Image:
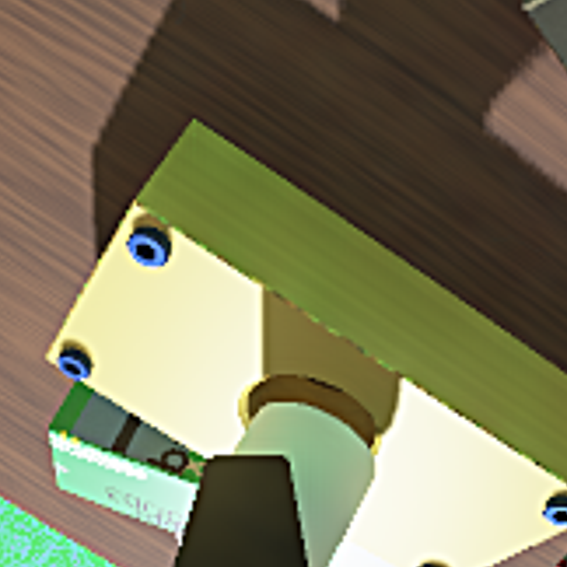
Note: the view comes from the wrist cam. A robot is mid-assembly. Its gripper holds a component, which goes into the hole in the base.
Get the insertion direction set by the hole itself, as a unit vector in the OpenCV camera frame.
[0.29, -0.66, 0.69]
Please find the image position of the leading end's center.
(314, 448)
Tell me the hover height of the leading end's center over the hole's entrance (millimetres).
4.2
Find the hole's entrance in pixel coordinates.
(308, 426)
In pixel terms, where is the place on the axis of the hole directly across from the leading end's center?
(301, 445)
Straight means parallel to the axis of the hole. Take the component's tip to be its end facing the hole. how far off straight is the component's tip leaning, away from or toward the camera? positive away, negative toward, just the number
-3°
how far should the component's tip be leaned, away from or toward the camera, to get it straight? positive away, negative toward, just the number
+3°
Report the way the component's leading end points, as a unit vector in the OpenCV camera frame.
[0.44, -0.64, 0.64]
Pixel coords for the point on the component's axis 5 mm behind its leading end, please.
(301, 471)
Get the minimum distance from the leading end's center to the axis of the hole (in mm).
2.3
